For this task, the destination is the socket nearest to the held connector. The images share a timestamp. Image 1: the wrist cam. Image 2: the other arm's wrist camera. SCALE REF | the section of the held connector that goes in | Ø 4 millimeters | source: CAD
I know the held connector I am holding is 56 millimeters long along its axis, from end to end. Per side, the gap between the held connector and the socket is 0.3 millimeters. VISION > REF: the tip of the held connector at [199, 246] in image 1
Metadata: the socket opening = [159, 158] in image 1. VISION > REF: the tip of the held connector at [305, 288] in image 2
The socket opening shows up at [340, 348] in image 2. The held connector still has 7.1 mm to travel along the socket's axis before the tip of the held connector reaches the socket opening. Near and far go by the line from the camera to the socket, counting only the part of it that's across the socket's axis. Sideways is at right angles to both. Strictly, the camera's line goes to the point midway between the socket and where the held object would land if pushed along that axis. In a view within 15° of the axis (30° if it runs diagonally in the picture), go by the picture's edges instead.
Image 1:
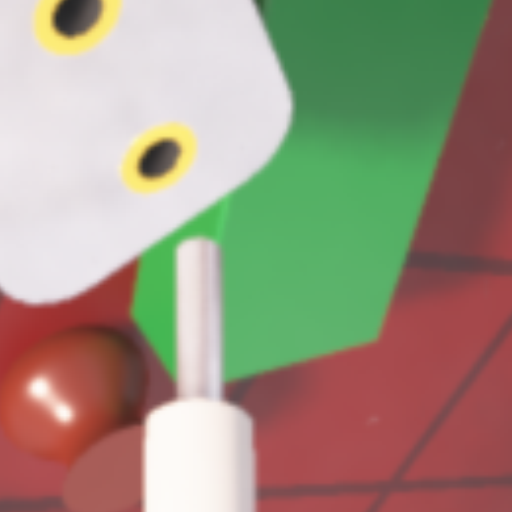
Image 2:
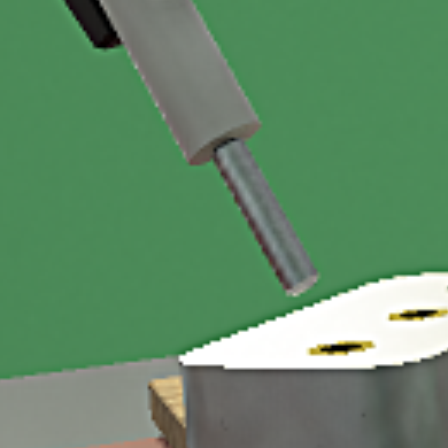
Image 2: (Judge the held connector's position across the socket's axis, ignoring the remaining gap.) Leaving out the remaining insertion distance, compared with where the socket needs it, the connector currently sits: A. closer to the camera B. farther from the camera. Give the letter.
A
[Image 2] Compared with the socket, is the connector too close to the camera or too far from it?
Too close
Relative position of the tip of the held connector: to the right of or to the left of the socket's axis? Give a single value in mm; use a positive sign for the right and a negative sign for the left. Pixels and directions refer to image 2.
-3.2
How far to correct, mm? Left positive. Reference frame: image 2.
-3.2 mm
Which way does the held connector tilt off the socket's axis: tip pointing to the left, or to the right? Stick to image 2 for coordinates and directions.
Right
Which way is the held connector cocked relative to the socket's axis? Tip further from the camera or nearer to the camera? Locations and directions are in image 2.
Nearer
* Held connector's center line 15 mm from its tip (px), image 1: [199, 395]
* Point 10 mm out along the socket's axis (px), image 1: [212, 234]
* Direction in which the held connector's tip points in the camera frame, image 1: [-0.02, -0.94, 0.34]
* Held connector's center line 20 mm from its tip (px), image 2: [216, 128]
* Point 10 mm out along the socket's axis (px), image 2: [332, 255]
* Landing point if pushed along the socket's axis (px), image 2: [311, 356]
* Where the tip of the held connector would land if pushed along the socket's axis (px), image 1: [162, 194]
